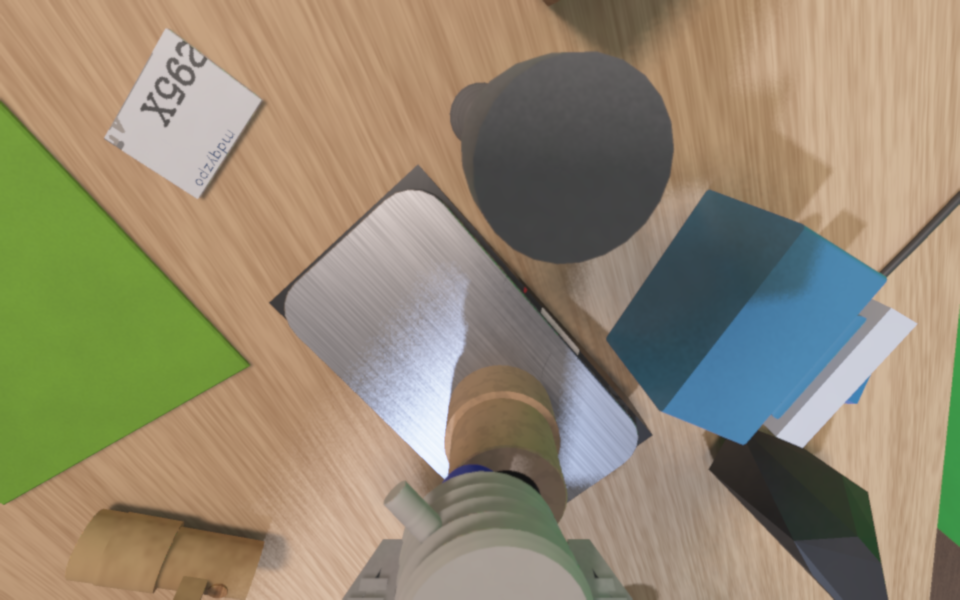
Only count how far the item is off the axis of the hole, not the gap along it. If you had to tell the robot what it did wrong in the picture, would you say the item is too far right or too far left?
I'd say it's too far left.
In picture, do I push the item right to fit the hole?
Yes
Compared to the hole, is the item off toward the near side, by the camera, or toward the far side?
Toward the near side, 3 mm.
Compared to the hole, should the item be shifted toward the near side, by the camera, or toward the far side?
Toward the far side, 3 mm.
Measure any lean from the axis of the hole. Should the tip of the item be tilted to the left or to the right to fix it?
The tip should be tilted to the right.
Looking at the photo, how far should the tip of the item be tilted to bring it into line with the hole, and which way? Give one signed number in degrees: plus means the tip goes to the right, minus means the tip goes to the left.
6°
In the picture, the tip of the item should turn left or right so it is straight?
right
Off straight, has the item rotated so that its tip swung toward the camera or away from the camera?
Away from the camera
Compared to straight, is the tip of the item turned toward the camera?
No
